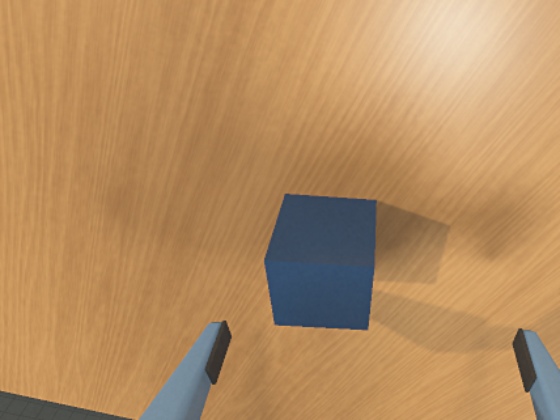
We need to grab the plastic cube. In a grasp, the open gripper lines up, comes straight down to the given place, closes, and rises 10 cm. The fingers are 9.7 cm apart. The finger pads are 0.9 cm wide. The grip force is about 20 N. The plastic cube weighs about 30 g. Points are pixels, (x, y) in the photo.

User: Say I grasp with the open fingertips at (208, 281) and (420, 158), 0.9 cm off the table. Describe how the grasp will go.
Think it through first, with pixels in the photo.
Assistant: Way in: clear.
The fingers overlap it by 2.3 cm from their tips.
They meet a corner or a slope.
That's too steep for friction to hold.
Answer: It slips out as the fingers close.
